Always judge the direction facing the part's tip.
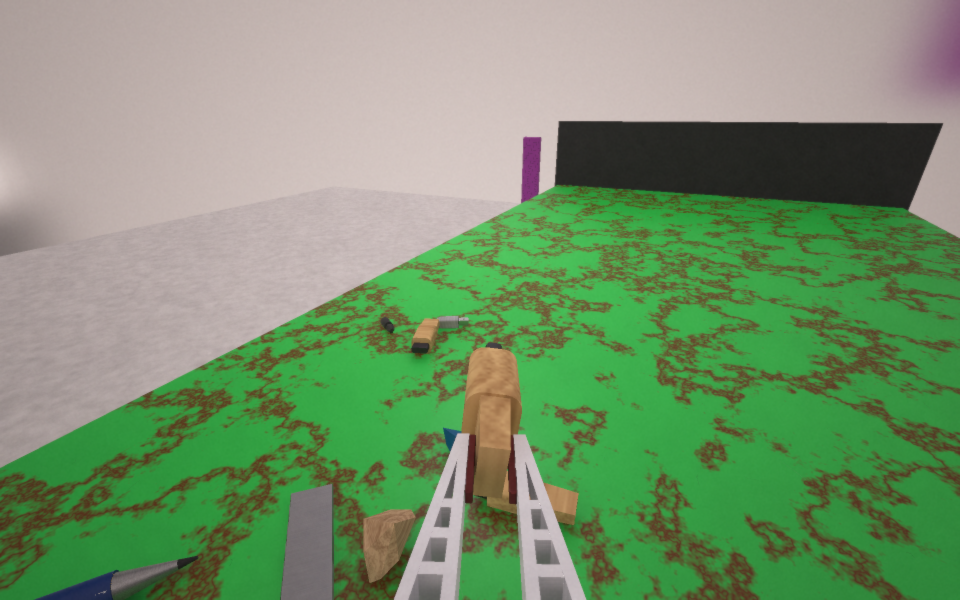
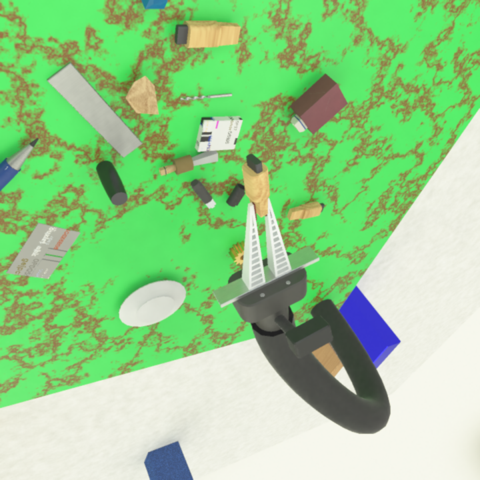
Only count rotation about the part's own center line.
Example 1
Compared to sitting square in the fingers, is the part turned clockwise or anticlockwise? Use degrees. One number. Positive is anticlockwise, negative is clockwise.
8
